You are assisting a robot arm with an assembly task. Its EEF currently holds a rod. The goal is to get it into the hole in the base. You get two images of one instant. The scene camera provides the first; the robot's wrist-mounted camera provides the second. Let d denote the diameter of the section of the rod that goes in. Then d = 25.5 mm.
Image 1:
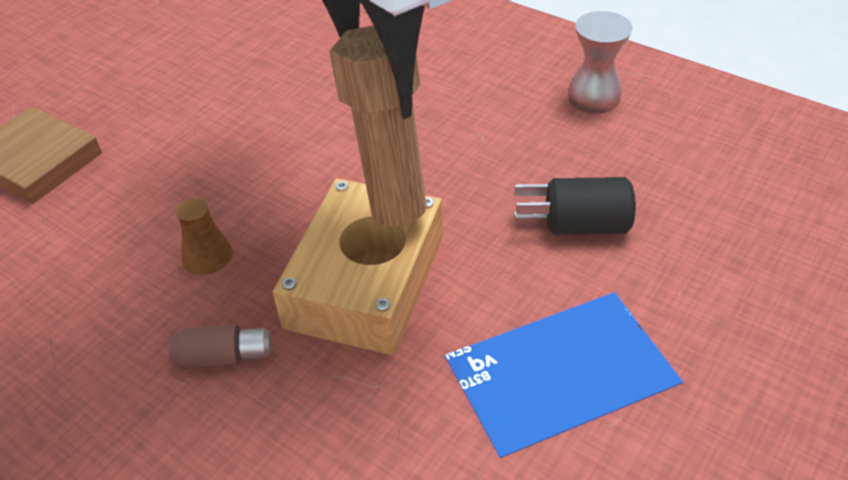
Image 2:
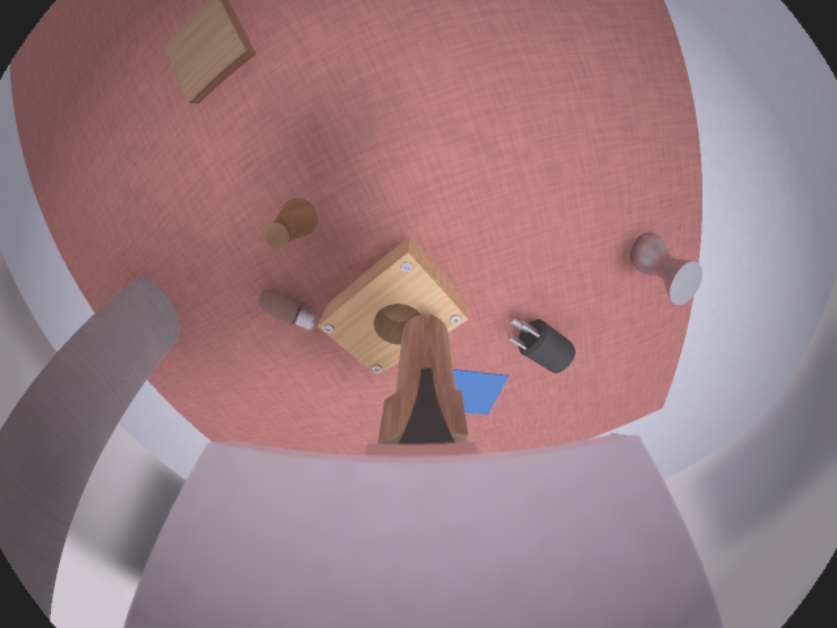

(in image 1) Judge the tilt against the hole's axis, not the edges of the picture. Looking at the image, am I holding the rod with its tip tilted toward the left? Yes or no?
No

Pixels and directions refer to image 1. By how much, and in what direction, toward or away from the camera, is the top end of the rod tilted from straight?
7° away from the camera

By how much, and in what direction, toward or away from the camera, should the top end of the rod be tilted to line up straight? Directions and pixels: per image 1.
7° toward the camera

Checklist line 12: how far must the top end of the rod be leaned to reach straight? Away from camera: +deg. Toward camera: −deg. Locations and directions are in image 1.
-7°

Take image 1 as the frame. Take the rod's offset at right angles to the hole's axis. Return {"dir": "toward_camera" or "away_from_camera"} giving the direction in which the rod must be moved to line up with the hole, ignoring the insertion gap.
{"dir": "toward_camera"}

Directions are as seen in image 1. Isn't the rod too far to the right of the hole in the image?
Yes
